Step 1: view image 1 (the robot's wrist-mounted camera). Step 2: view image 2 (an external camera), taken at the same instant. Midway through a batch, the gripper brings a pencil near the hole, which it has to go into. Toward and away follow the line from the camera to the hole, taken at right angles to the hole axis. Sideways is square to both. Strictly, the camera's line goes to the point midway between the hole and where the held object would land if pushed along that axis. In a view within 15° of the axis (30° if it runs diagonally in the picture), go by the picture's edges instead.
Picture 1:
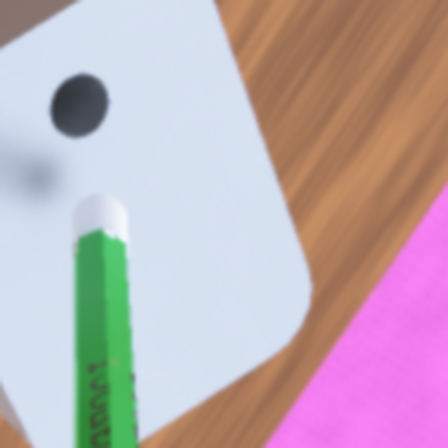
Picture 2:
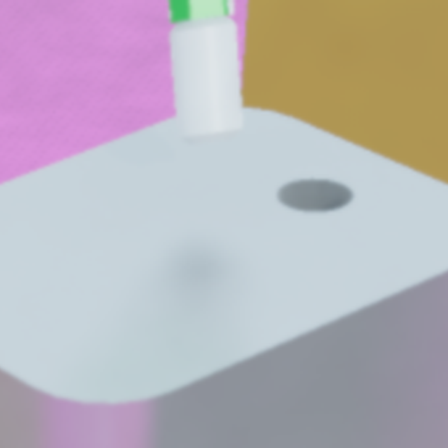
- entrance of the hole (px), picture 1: (79, 106)
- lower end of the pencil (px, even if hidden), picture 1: (98, 216)
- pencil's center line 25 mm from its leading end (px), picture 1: (100, 286)
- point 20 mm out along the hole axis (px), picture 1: (144, 147)
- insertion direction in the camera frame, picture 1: [-0.39, -0.48, 0.78]
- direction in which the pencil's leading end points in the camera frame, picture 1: [0.03, -0.53, 0.85]
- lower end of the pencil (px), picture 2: (211, 141)
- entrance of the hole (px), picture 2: (314, 195)
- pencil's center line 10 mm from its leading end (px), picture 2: (204, 53)
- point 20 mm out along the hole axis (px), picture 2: (330, 33)
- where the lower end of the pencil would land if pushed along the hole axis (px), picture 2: (206, 207)
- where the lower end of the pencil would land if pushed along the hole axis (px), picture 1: (73, 198)

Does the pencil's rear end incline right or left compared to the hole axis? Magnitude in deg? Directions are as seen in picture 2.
9.1° left

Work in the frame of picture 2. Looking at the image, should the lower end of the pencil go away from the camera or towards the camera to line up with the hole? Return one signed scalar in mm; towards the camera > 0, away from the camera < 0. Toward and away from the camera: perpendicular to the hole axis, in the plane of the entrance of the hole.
-4.1

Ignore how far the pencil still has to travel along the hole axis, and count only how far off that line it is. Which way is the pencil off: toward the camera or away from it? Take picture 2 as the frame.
Toward the camera, 4.1 mm.

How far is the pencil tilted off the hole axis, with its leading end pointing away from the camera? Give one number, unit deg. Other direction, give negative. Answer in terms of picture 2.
-23.3

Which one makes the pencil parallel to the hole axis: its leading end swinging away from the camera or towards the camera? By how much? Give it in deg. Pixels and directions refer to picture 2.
23.3° away

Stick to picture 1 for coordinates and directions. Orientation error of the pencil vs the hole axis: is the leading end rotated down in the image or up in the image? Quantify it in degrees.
15.1° up

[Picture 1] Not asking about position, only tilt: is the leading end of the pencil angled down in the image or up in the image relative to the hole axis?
up
